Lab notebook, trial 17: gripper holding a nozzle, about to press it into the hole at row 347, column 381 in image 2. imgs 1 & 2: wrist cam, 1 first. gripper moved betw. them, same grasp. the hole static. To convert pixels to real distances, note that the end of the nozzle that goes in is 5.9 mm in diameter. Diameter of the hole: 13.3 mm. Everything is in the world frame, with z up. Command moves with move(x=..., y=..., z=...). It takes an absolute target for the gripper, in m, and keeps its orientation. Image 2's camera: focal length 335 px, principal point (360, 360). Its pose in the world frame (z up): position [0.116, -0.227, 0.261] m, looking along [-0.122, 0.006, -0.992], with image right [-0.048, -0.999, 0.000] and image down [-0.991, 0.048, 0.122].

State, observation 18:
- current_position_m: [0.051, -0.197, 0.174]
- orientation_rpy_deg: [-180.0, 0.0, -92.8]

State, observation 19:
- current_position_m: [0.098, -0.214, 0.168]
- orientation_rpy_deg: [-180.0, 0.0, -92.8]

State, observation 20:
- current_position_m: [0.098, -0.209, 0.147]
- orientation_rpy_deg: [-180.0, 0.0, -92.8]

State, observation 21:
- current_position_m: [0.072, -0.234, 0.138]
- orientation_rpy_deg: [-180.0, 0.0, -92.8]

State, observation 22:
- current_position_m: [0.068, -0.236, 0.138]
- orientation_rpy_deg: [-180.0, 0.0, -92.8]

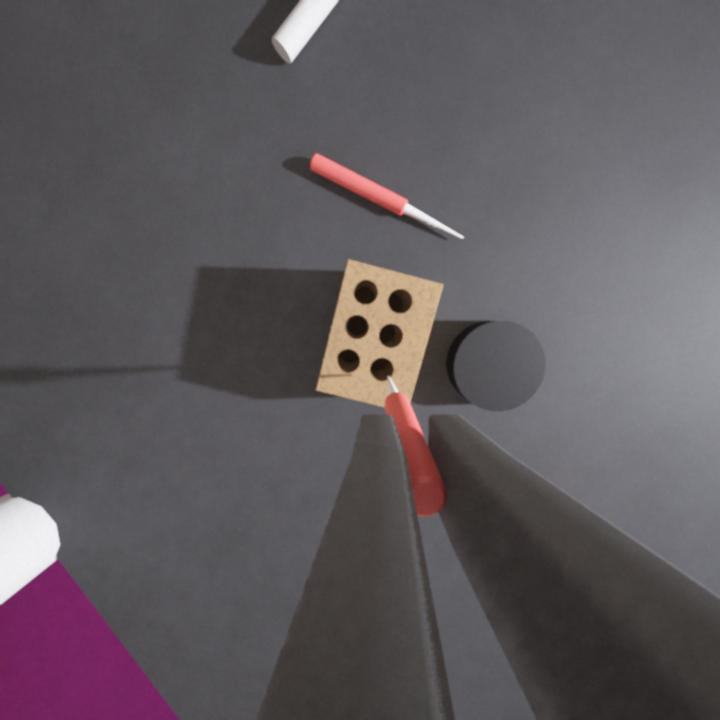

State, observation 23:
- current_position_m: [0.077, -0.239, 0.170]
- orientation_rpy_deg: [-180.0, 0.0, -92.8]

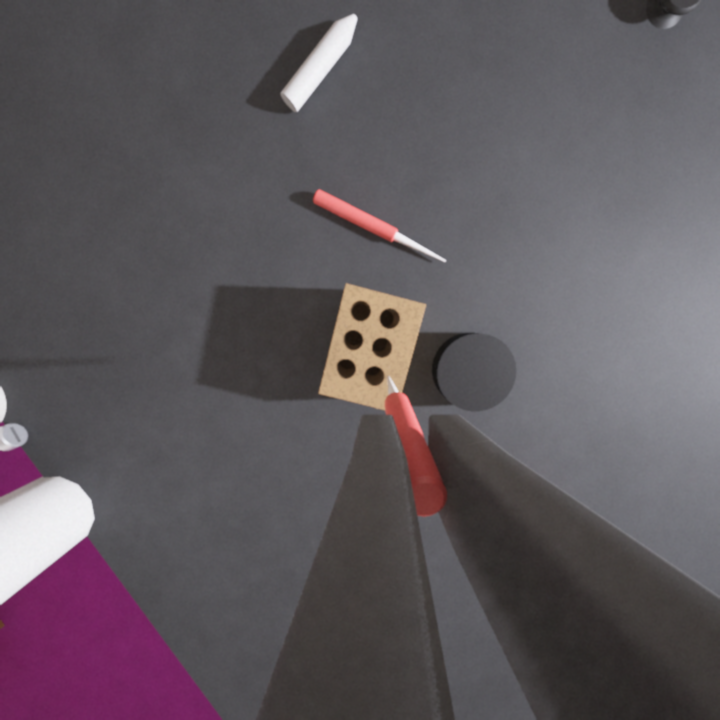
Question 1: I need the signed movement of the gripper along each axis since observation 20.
[-0.021, -0.030, 0.023]
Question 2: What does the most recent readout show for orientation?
[-180.0, 0.0, -92.8]
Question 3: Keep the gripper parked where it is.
move(x=0.077, y=-0.239, z=0.170)
